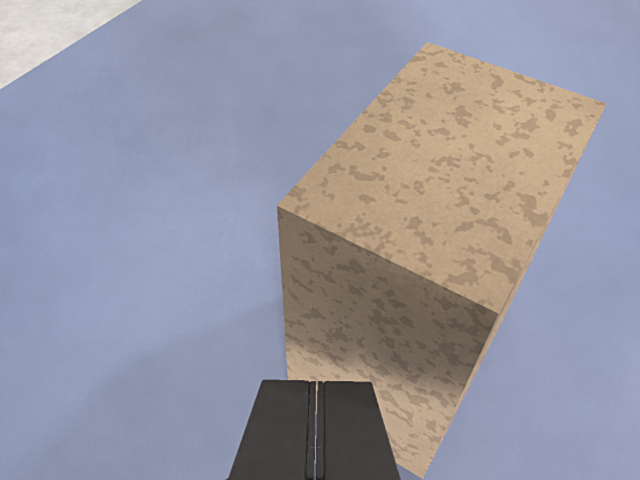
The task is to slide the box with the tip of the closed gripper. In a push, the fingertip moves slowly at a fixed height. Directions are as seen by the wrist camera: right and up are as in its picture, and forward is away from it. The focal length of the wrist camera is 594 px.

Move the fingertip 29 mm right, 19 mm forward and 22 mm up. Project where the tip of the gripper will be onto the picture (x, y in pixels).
(451, 290)

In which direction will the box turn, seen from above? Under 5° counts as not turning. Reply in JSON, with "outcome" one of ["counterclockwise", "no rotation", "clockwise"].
{"outcome": "counterclockwise"}

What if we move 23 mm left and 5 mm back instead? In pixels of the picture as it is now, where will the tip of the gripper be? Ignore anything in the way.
(185, 426)

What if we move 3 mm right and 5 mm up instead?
(332, 392)
